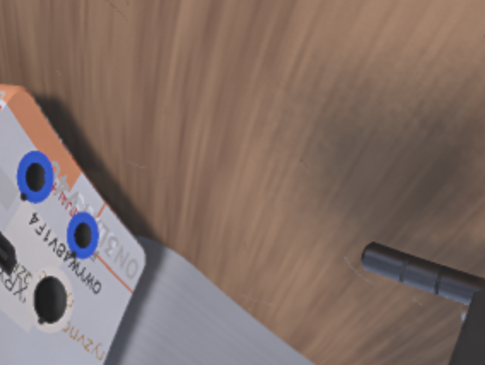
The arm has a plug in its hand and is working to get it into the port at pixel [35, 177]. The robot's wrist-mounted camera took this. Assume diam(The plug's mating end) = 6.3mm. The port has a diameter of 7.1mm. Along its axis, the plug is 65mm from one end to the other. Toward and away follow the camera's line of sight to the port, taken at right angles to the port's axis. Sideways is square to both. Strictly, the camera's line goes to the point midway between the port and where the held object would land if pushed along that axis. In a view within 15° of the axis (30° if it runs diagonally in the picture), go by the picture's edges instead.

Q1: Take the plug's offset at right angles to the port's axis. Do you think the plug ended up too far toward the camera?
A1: No
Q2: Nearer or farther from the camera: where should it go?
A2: nearer
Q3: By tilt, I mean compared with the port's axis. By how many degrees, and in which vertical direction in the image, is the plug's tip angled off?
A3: 15° up
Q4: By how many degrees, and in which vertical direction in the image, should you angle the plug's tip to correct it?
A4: 15° down
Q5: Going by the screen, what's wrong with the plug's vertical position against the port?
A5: It's low
